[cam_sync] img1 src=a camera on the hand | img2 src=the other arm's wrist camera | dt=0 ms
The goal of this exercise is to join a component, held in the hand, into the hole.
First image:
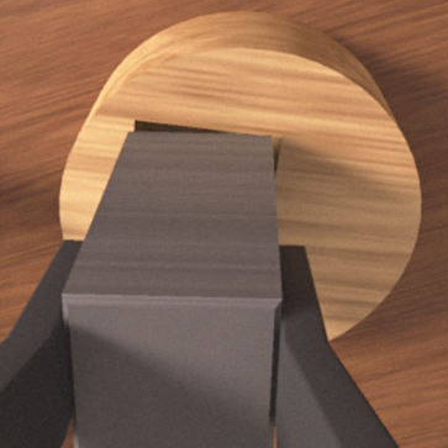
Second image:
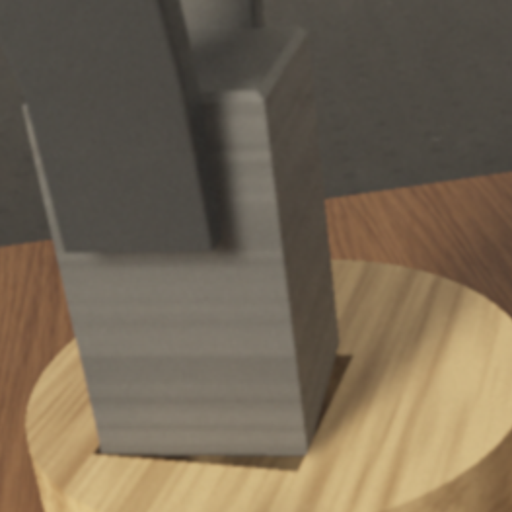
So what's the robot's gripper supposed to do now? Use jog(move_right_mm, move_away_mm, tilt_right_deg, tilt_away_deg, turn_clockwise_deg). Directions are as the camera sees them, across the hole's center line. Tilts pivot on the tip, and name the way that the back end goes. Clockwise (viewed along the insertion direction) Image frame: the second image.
jog(0.1, -0.1, 0, 1, 6)
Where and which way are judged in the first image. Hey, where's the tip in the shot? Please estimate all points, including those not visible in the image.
[200, 193]
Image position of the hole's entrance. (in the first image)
[200, 193]
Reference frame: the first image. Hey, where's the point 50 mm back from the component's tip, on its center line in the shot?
[181, 328]
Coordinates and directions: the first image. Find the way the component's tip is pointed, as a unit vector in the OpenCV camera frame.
[-0.01, -0.35, 0.94]
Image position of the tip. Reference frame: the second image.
[229, 399]
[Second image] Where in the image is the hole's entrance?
[230, 401]
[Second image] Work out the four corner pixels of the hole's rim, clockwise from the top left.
[175, 344], [353, 355], [298, 472], [91, 454]
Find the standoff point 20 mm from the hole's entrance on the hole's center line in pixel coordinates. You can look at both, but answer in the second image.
[216, 306]
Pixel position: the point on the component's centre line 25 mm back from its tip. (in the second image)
[210, 279]
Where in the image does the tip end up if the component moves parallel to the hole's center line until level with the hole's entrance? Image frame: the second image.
[230, 401]
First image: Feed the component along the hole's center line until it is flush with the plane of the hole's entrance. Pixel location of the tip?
[200, 192]
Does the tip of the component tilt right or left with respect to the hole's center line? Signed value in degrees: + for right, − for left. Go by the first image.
1
